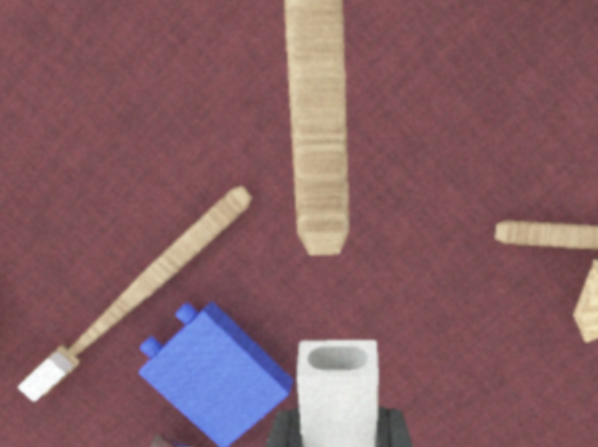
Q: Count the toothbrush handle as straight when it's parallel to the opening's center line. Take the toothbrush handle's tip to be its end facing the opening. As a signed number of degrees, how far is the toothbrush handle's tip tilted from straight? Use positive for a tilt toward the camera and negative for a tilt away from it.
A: +19°
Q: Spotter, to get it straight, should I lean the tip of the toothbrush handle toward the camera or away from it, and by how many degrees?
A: Away from the camera, 19°
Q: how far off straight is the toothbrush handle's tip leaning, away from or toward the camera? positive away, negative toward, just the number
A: -19°
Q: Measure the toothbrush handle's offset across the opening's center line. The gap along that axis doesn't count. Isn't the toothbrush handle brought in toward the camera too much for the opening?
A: No
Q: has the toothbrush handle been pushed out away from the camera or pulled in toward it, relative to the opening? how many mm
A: pushed out away from the camera, 6.6 mm
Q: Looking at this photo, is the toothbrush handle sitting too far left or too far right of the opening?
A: It's sitting too far left.
